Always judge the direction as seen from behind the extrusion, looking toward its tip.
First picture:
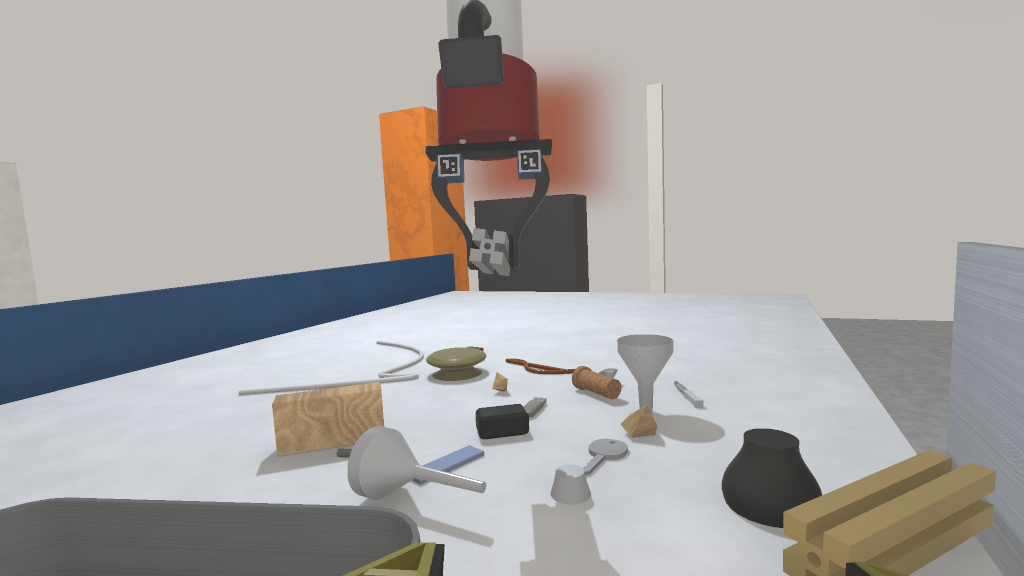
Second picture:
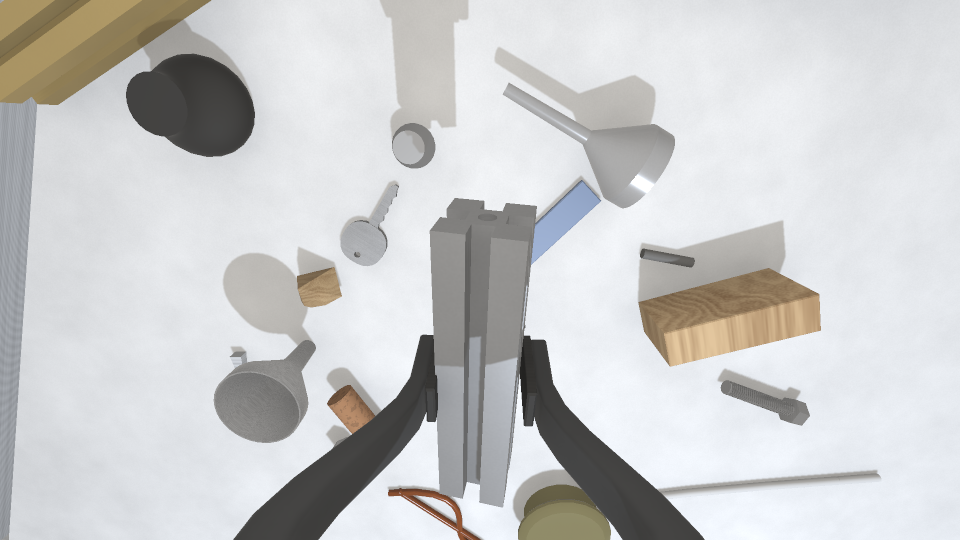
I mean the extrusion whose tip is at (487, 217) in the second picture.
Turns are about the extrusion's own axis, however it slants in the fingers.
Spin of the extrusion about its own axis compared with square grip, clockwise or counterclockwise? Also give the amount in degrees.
10 degrees counterclockwise
